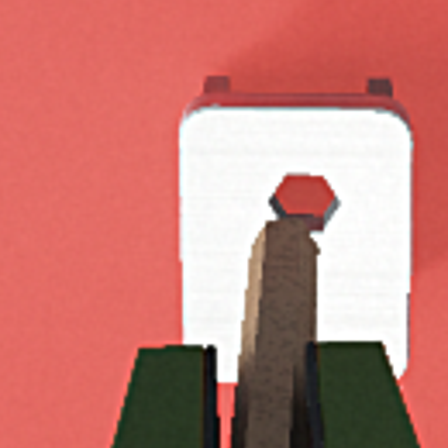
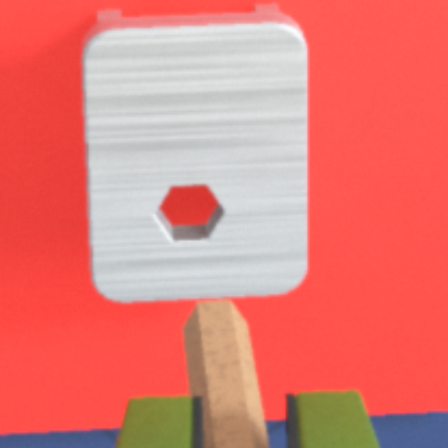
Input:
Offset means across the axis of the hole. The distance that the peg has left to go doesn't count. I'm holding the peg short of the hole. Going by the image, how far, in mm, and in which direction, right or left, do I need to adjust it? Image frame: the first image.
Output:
2.0 mm, right
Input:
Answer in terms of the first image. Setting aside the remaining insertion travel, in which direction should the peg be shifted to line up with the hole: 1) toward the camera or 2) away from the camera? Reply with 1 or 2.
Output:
2
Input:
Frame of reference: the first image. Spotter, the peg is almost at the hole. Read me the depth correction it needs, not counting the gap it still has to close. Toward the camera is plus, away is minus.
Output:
-4.8 mm
